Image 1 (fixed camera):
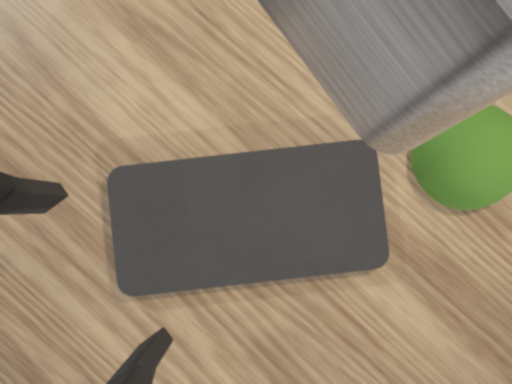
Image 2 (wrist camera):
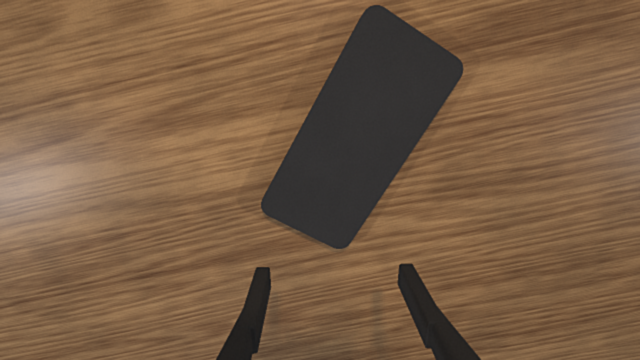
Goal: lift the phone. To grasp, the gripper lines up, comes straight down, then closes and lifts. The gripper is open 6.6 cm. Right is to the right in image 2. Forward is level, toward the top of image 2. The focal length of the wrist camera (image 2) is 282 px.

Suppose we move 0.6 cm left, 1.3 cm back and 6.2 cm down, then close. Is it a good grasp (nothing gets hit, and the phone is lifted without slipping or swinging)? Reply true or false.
false

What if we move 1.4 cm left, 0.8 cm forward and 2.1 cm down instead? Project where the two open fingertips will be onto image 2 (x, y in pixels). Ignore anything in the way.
[251, 242] and [365, 240]

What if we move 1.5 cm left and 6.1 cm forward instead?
[230, 162] and [376, 160]
